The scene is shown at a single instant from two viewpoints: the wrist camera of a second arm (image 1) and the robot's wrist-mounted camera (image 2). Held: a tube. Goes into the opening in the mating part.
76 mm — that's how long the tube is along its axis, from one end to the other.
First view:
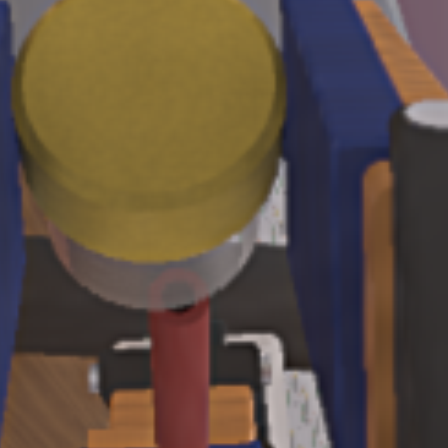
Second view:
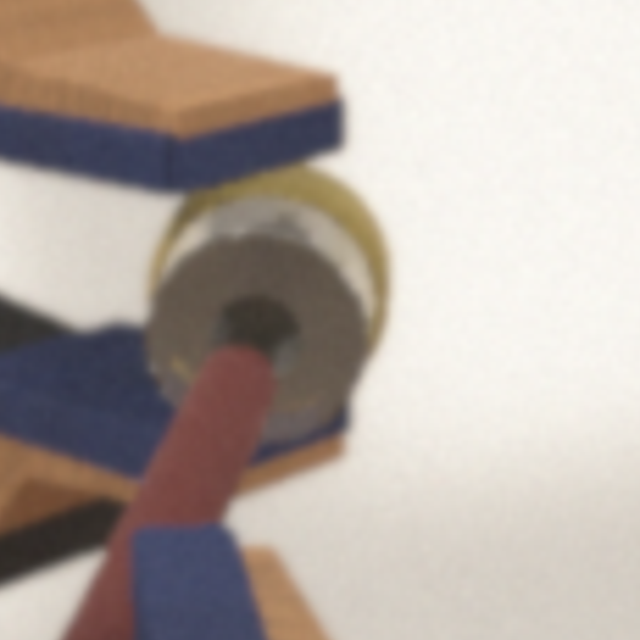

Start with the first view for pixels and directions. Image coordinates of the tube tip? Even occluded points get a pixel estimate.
(178, 296)
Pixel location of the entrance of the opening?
(153, 208)
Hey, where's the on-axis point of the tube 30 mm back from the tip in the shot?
(181, 415)
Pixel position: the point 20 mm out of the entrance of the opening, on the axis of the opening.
(156, 295)
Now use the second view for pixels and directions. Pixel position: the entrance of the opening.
(256, 338)
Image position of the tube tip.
(237, 384)
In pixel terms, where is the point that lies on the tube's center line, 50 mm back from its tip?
(123, 630)
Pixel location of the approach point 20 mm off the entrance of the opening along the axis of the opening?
(237, 408)
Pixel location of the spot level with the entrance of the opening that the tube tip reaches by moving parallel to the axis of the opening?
(256, 314)
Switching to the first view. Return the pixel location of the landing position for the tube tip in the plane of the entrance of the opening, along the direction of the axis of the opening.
(177, 206)
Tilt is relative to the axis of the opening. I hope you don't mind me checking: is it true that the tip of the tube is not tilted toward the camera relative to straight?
Yes
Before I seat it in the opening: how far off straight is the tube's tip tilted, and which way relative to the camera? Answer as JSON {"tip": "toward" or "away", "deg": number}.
{"tip": "away", "deg": 3}
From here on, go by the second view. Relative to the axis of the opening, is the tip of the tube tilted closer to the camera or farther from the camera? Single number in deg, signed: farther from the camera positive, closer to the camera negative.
-1
